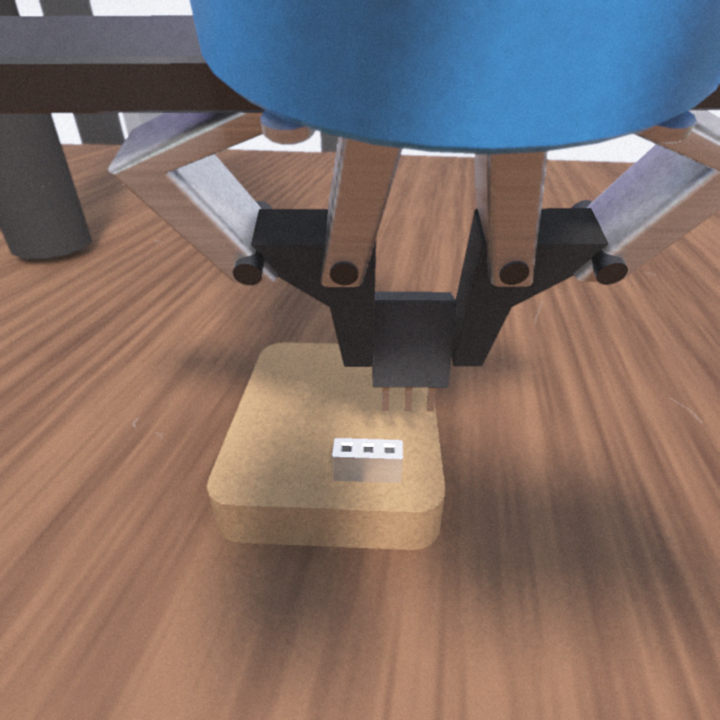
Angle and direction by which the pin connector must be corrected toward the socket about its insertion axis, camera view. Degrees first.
2.7° clockwise
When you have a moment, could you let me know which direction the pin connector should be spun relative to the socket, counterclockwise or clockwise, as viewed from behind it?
Clockwise
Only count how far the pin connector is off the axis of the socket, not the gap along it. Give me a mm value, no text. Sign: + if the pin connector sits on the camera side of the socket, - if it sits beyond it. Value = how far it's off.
-2.0
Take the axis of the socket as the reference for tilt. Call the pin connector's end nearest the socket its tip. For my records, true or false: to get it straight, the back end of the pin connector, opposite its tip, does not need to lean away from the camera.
True
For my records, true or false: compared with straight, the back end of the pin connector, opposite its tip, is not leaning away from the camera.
False
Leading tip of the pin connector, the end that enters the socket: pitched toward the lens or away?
Toward the lens
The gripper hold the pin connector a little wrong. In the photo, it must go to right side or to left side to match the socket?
Left side
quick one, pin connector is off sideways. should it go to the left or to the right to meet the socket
to the left
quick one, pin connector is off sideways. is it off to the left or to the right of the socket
to the right
